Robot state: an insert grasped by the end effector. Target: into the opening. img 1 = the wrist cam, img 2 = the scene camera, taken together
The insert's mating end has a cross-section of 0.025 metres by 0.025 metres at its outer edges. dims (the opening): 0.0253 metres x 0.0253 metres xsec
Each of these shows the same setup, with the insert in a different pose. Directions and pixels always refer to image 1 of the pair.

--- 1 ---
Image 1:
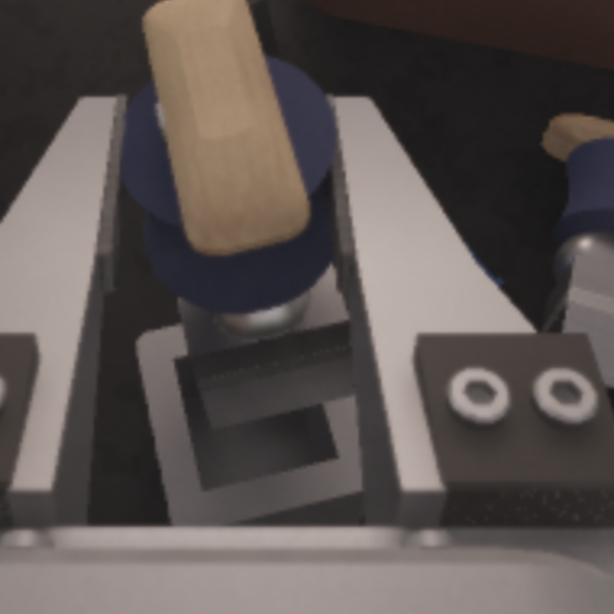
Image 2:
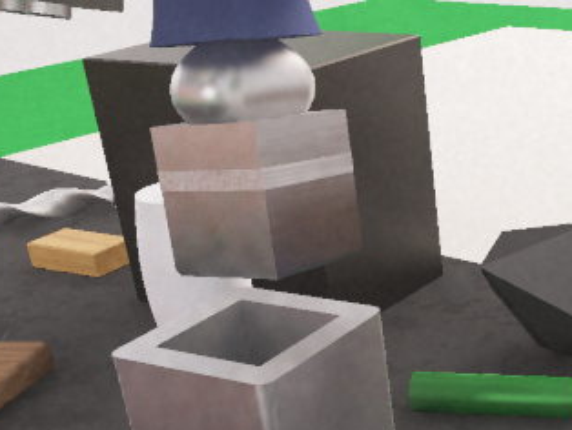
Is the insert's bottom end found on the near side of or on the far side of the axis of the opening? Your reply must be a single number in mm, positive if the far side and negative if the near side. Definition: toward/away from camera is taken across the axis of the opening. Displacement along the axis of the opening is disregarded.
6.3
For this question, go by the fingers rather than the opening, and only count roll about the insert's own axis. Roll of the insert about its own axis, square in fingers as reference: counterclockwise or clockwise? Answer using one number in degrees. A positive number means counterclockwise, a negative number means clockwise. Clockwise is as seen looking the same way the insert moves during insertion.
11
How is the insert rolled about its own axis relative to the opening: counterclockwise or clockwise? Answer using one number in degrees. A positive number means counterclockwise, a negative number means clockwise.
-2
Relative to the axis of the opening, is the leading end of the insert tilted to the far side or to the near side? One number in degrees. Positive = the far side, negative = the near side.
-6
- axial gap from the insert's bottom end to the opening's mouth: 12.1 mm

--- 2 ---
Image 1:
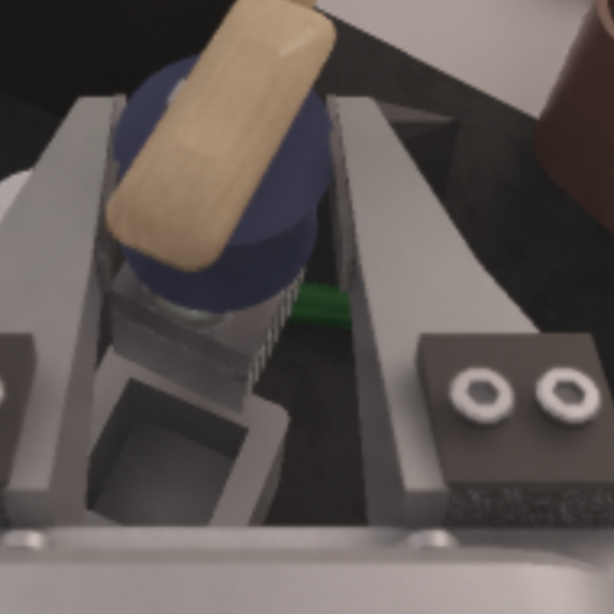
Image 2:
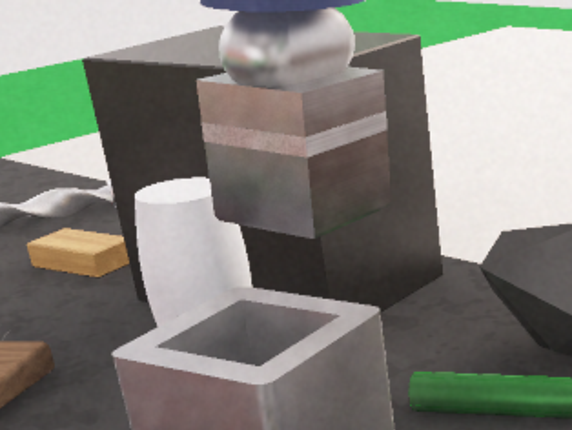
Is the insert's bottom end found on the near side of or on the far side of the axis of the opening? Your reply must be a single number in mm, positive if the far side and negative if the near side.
18.8
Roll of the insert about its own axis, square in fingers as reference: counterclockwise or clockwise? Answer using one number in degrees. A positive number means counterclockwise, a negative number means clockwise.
-26
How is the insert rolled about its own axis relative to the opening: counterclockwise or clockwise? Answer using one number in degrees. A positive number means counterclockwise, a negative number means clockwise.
-2
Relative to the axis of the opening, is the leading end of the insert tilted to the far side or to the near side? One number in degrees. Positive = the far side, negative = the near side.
0
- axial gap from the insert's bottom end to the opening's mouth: 16.8 mm
